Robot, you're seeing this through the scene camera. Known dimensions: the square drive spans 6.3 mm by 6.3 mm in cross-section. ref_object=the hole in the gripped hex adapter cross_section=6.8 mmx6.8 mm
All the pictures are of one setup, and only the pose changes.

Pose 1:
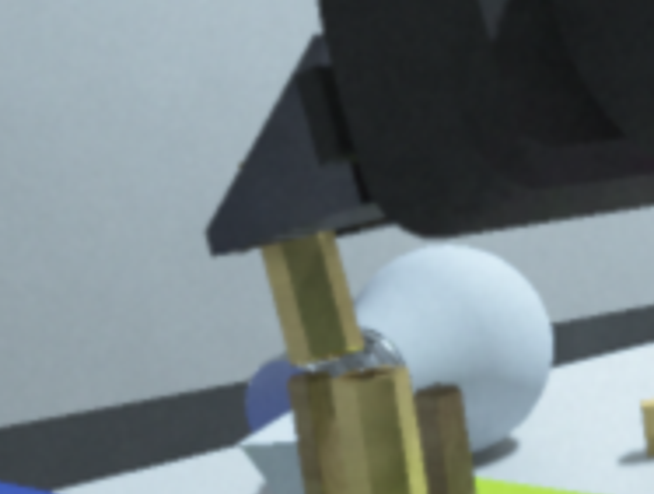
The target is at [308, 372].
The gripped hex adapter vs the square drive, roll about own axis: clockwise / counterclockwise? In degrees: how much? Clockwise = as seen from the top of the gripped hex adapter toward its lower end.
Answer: 0°
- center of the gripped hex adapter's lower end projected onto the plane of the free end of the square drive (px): [329, 368]

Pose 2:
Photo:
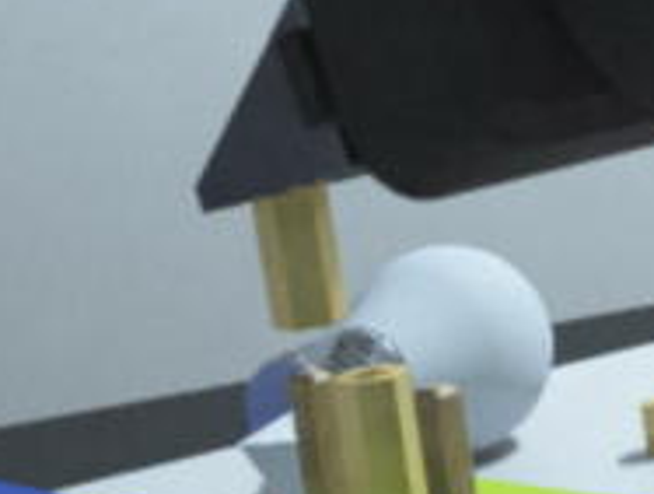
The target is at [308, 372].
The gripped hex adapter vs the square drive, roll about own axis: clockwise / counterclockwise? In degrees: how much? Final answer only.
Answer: 0°
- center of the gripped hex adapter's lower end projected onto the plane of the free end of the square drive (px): [318, 371]

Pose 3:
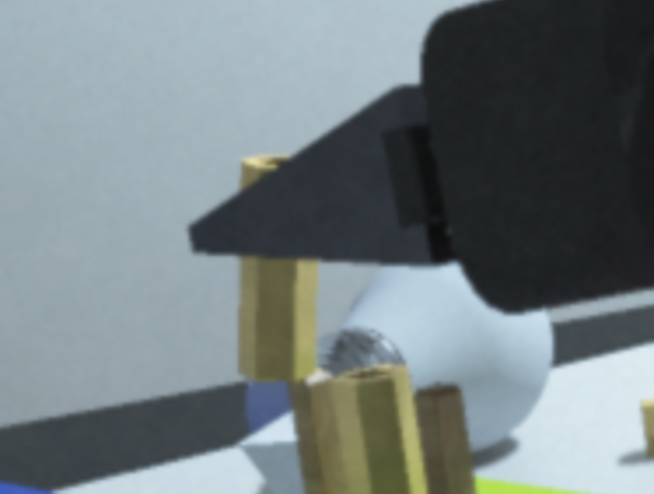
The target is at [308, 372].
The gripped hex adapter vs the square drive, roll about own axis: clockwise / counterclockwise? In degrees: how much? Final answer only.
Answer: clockwise, 9°
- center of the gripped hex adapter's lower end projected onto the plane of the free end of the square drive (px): [278, 382]

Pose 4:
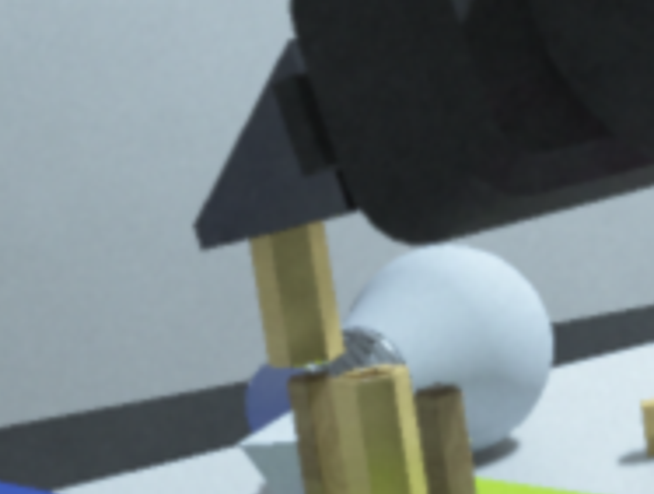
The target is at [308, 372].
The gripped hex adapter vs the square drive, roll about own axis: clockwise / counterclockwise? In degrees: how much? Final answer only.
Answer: 0°
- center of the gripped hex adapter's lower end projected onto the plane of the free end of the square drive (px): [308, 372]

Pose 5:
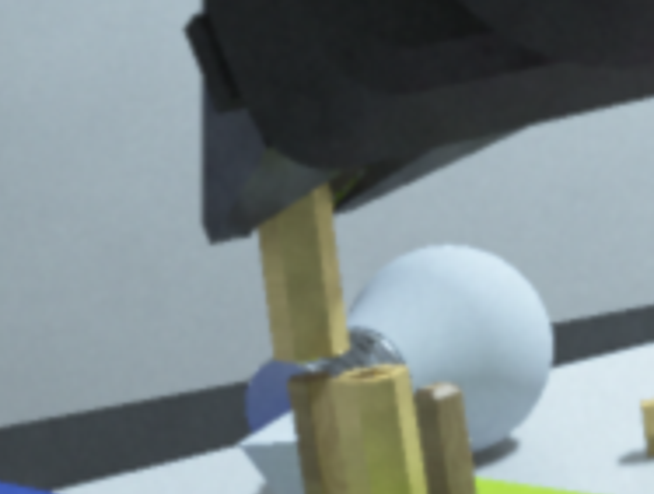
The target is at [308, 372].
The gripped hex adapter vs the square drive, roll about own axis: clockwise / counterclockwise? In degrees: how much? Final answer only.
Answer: clockwise, 1°
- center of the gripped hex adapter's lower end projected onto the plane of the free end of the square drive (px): [314, 370]

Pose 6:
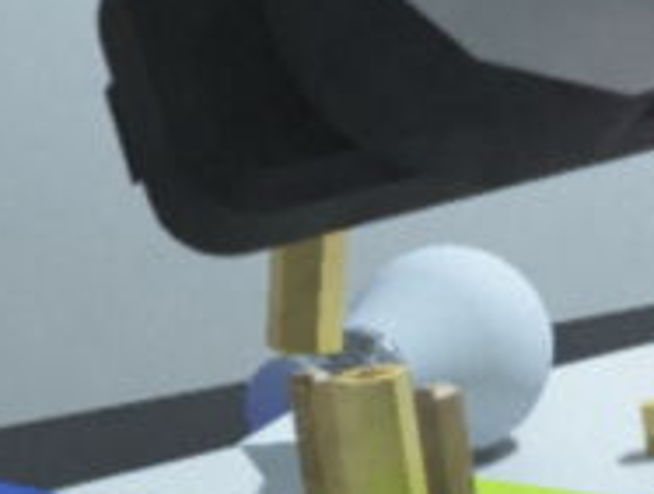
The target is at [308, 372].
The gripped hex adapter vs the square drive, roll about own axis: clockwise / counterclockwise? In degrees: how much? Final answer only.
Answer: clockwise, 16°
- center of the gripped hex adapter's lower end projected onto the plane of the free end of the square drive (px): [308, 377]

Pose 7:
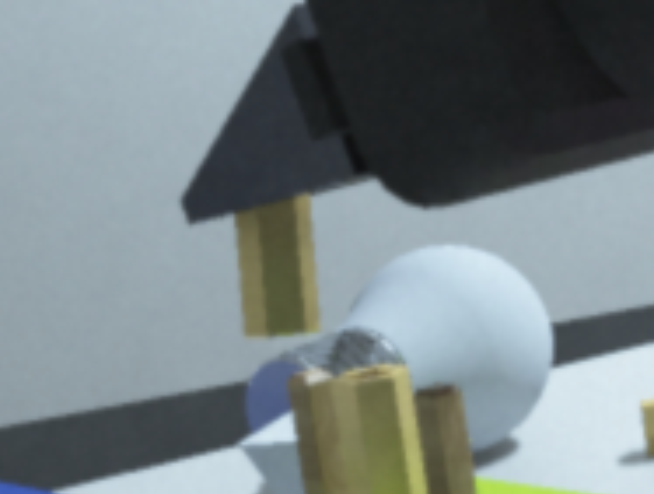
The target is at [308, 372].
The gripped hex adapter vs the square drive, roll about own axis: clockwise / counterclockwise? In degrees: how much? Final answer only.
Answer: counterclockwise, 2°
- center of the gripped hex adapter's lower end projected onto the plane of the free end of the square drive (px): [289, 377]

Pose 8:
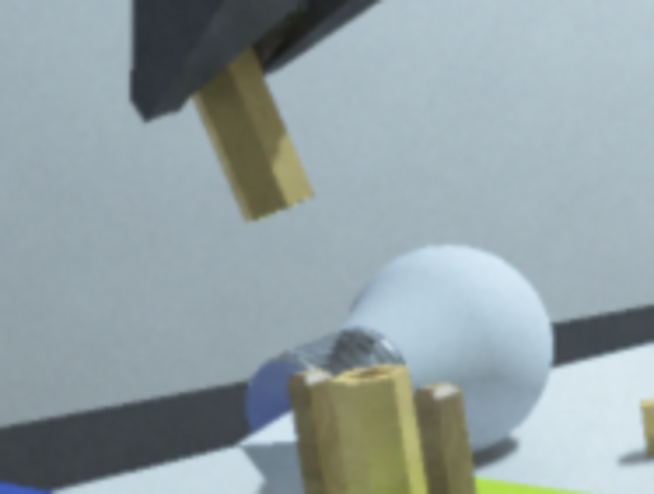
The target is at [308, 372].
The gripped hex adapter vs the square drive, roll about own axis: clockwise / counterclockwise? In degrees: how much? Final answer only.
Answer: clockwise, 20°
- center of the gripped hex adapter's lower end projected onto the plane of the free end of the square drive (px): [306, 376]
